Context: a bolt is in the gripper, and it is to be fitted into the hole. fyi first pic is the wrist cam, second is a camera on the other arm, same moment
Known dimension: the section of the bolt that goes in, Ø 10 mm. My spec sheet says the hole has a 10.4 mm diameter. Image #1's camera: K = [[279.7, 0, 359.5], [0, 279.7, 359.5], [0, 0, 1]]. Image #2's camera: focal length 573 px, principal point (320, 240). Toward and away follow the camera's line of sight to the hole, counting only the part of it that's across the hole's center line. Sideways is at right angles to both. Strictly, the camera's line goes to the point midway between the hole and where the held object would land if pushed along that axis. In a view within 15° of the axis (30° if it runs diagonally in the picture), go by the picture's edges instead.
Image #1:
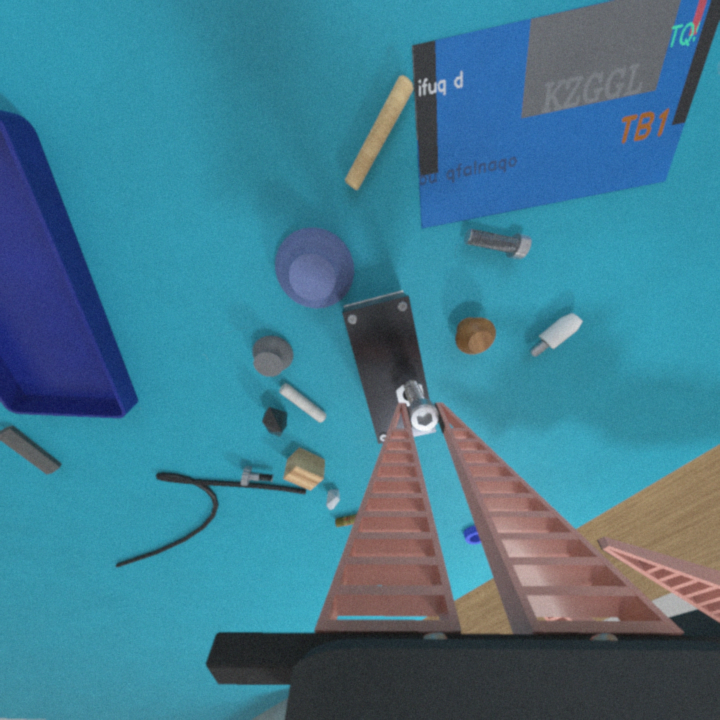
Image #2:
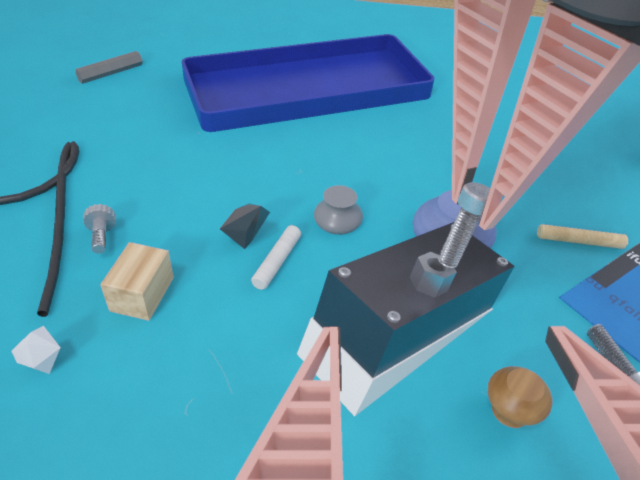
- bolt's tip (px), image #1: (411, 386)
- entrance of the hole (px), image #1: (410, 394)
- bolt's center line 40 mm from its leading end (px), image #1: (424, 417)
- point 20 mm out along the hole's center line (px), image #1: (415, 408)
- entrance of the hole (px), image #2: (437, 264)
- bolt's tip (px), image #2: (447, 261)
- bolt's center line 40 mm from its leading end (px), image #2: (479, 193)
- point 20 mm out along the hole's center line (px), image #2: (452, 231)
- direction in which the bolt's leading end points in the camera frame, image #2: [-0.23, 0.79, 0.57]
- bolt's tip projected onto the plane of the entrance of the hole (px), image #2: (446, 263)
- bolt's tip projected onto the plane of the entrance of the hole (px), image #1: (411, 386)
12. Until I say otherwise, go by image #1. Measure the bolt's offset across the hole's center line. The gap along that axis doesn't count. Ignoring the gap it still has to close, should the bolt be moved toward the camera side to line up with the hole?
No
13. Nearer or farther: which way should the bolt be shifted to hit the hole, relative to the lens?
Farther
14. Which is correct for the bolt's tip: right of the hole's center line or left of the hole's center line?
right
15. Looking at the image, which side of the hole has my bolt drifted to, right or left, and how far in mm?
Right, 2.5 mm
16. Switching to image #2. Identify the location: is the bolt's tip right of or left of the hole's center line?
right
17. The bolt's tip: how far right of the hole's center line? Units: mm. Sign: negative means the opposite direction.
3.9
